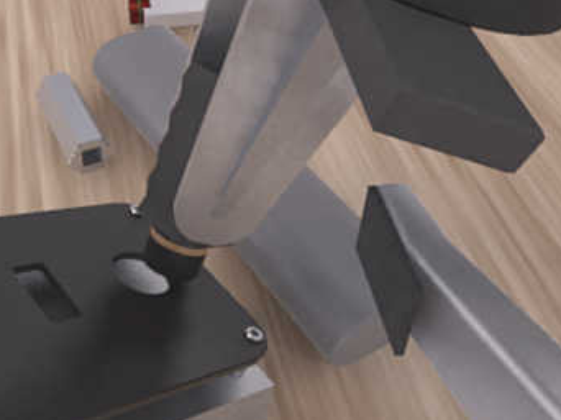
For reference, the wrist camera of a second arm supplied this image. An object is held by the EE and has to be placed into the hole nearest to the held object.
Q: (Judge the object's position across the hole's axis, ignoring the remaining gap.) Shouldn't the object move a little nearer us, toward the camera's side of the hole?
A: Yes

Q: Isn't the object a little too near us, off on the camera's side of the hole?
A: No

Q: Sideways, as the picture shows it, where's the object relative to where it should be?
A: Too far right

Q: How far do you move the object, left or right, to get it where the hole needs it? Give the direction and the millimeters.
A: 5.3 mm left

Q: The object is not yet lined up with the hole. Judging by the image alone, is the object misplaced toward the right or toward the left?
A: Toward the right

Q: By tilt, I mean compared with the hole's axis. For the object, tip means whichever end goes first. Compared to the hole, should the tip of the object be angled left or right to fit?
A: Left.

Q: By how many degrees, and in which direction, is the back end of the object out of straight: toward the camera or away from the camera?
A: 9.2°, away from the camera

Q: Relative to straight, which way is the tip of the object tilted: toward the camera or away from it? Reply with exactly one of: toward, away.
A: toward

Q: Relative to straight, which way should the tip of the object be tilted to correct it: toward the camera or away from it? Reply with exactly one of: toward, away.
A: away
